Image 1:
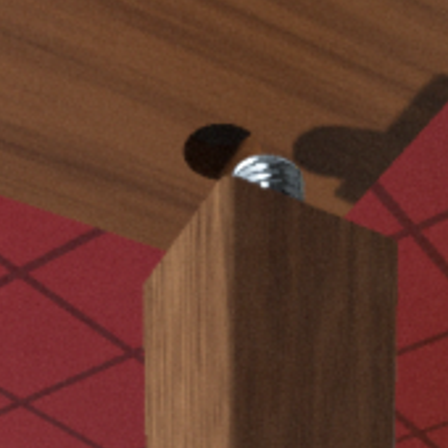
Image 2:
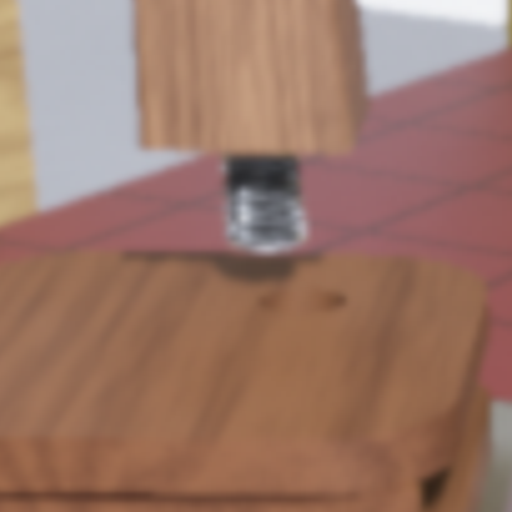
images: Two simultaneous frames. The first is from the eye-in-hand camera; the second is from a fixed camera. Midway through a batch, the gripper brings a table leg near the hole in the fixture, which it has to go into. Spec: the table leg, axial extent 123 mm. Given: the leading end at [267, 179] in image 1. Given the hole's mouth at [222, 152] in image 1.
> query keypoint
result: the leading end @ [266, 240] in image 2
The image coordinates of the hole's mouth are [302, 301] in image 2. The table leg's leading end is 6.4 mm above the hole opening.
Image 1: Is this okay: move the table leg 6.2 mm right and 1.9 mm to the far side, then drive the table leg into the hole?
Not yet. That move goes the wrong way. Move the table leg 6.2 mm left and 1.9 mm to the far side. Then slide it straight in.
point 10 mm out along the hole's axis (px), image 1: [222, 211]
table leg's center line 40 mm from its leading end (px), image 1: [267, 436]
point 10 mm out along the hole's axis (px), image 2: [297, 222]
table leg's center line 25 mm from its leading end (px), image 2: [251, 41]
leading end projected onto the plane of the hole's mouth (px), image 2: [269, 290]
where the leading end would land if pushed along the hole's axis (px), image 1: [266, 141]
